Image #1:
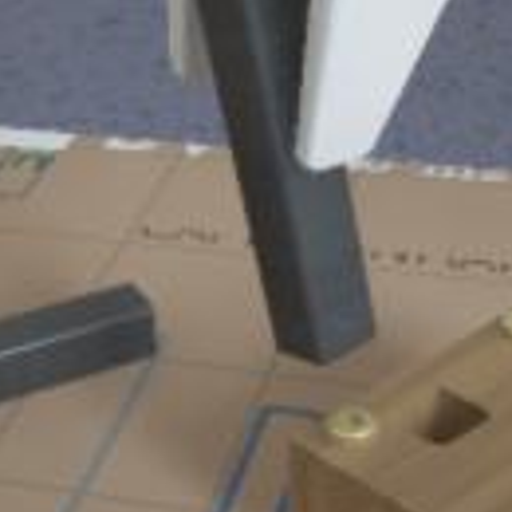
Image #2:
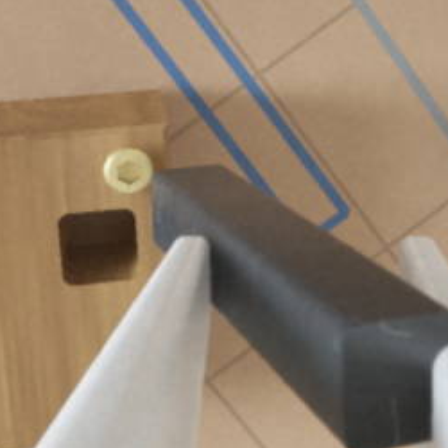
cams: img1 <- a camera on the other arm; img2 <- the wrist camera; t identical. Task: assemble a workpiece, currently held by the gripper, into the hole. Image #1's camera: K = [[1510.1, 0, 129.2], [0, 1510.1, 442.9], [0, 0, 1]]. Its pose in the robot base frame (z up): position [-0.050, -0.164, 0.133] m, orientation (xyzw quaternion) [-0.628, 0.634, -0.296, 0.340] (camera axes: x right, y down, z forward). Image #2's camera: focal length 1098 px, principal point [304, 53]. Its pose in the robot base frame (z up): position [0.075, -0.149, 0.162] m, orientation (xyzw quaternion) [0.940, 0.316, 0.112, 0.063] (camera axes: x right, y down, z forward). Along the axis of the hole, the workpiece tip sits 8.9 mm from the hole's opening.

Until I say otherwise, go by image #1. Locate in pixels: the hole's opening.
[437, 414]

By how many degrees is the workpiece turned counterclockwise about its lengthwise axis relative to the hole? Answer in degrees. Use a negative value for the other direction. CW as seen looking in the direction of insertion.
-2

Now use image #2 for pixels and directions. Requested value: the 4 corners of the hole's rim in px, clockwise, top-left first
[56, 214], [134, 207], [140, 279], [63, 287]

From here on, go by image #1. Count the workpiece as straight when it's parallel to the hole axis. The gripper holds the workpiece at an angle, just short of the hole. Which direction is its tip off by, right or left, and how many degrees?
Right, 12 degrees

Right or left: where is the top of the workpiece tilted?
left

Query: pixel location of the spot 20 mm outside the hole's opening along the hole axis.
[447, 276]

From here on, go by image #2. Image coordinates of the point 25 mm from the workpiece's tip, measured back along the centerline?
[253, 257]

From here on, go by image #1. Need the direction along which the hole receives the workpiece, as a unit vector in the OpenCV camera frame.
[0.06, 0.80, 0.59]

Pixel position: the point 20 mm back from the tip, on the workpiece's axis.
[295, 194]

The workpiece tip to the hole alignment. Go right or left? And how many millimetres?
14 mm right

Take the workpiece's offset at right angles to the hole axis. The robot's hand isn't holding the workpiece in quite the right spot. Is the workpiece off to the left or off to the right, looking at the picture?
It's off to the left.

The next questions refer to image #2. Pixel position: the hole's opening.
[98, 247]

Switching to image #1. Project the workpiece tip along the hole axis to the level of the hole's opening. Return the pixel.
[325, 399]

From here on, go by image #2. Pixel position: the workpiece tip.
[190, 205]

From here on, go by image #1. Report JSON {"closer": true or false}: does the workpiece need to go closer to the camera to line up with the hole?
{"closer": true}

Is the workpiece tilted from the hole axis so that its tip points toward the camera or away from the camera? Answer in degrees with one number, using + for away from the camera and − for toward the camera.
-4

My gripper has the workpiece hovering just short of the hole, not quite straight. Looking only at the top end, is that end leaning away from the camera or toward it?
Away from the camera.

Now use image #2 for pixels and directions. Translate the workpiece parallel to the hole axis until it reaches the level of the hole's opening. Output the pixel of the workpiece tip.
[186, 184]

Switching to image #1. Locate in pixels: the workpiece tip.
[326, 340]

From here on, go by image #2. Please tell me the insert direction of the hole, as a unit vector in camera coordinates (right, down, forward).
[-0.17, -0.19, 0.97]

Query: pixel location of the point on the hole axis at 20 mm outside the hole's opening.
[97, 309]
